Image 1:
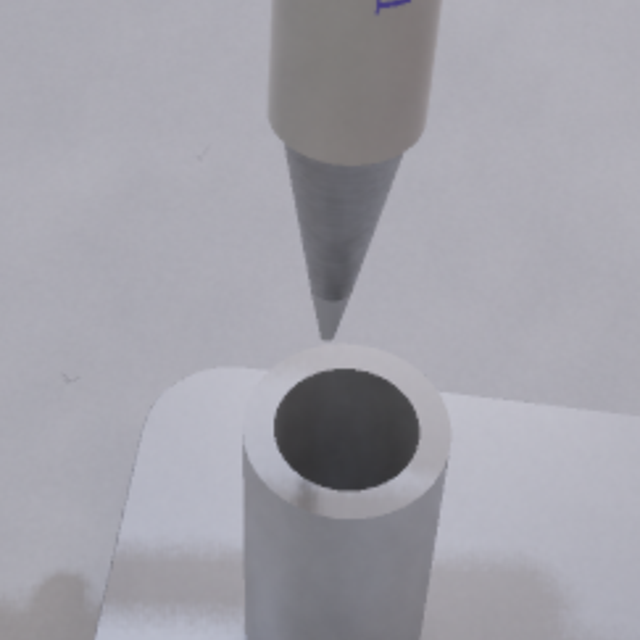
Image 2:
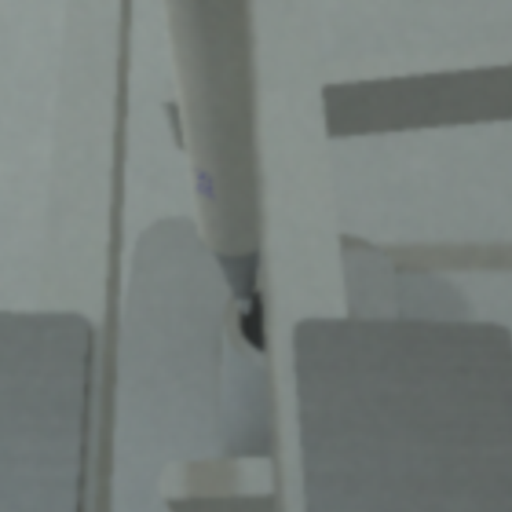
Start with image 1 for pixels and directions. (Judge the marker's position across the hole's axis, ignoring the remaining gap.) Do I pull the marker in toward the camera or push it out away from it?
Pull it in toward the camera, 5.2 mm.
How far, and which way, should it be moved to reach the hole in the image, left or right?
2.1 mm right
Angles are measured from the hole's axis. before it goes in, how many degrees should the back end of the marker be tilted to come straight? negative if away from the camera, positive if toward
+5°
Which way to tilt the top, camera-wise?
Toward the camera.
